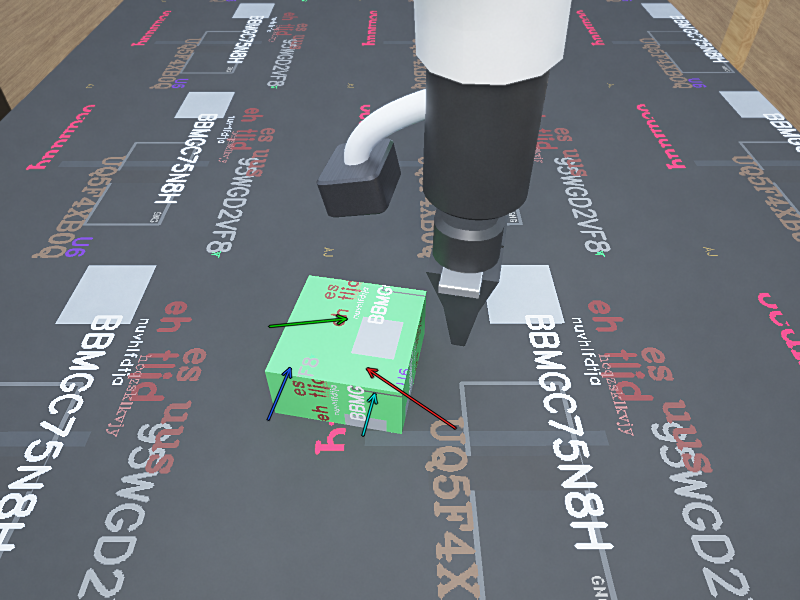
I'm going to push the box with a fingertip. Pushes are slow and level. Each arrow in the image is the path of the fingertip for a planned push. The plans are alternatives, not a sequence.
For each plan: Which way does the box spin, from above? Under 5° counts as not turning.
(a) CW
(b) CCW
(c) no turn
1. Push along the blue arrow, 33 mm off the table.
a
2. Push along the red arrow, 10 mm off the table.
c
